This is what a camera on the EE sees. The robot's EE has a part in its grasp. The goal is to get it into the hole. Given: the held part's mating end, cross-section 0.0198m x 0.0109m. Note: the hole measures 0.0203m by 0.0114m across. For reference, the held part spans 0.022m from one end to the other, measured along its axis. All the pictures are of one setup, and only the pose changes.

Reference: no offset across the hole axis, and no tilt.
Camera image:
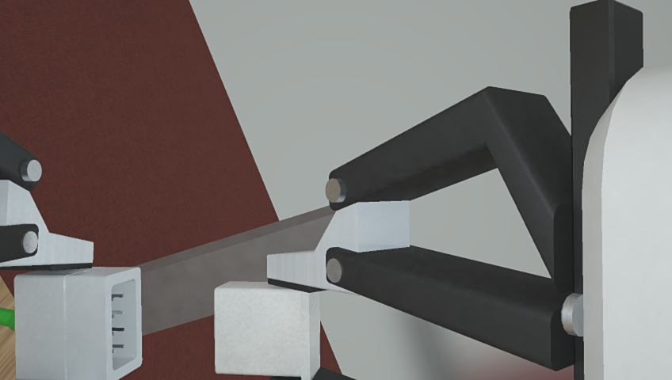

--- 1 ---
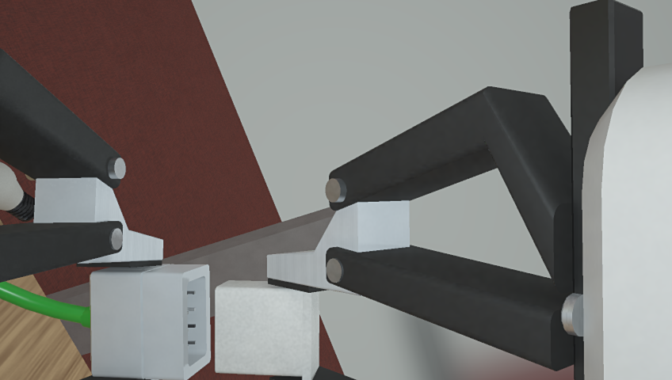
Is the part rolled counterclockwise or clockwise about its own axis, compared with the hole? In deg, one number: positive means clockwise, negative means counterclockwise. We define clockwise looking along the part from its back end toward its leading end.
0.0
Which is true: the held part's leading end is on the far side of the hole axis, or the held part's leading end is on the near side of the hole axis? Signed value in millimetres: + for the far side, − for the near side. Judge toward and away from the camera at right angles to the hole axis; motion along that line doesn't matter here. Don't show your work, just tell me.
-5
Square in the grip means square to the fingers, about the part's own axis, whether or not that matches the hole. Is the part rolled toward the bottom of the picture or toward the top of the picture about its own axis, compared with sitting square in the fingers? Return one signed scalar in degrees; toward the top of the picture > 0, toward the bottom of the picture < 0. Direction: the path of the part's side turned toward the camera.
0.0
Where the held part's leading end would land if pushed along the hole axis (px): (188, 324)

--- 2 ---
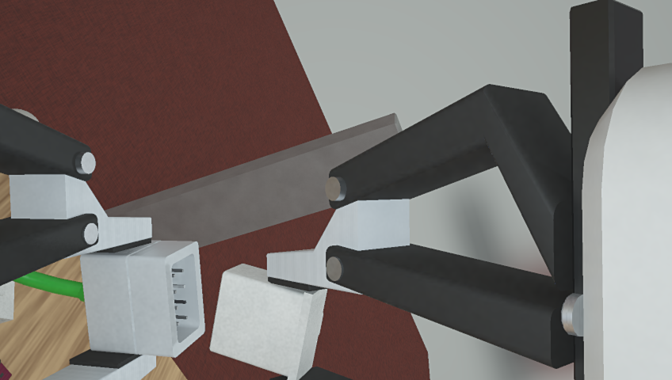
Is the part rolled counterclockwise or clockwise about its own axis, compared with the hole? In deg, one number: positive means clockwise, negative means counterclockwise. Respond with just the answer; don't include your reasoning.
5.3
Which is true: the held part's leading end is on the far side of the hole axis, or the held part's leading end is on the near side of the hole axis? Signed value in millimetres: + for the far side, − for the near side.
-4
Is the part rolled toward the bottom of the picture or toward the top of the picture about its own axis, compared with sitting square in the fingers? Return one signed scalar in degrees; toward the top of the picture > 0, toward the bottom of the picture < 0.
-3.7
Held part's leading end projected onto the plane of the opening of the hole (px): (178, 303)

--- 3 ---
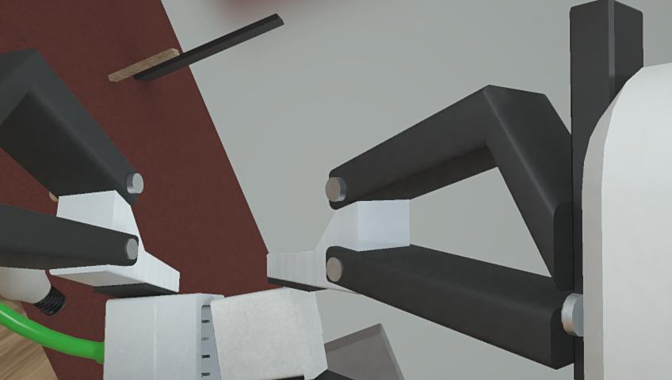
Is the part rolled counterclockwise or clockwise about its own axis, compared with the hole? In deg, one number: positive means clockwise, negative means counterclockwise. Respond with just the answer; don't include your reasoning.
-6.5
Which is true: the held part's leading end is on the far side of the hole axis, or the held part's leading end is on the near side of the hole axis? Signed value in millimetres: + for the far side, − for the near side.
-1
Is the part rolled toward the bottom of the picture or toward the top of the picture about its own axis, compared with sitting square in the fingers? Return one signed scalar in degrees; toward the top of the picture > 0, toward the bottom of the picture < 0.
5.5
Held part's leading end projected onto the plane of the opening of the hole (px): (210, 340)

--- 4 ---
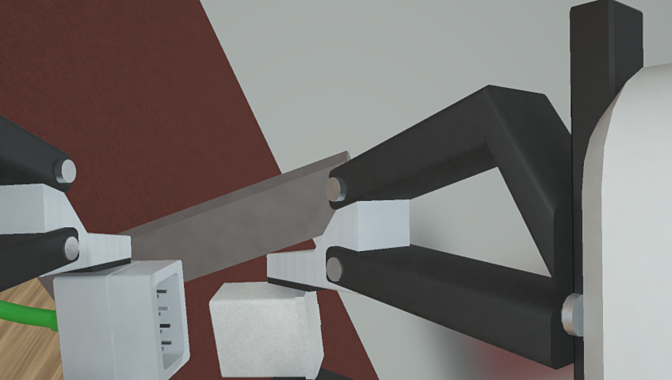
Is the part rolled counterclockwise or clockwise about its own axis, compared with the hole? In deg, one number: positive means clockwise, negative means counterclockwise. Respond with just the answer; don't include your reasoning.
-9.7
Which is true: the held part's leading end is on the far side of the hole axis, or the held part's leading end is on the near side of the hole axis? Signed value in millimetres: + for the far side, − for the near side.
5
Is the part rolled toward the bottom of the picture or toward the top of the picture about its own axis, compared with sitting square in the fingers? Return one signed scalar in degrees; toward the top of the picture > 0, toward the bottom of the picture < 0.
-15.3
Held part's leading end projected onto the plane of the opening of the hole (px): (179, 329)
